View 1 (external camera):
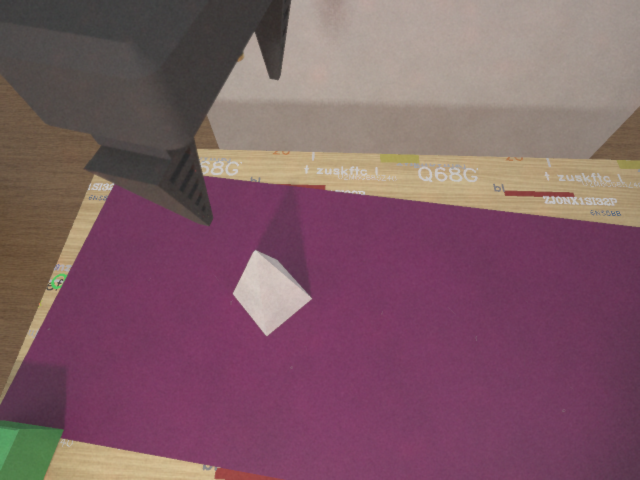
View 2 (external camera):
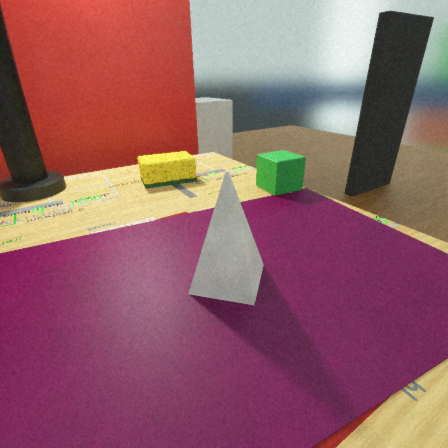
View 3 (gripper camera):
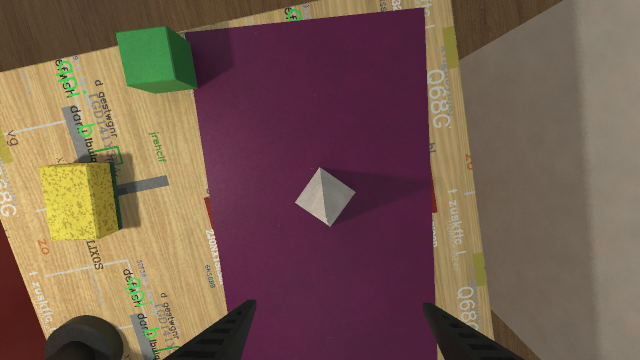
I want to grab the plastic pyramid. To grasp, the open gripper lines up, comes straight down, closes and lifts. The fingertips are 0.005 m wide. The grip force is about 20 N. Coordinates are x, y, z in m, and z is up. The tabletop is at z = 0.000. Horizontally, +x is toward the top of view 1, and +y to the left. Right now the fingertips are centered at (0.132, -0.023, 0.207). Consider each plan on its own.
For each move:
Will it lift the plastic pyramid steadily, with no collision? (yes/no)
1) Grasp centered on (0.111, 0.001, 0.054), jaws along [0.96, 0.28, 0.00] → no
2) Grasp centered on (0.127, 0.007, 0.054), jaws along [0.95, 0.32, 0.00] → no
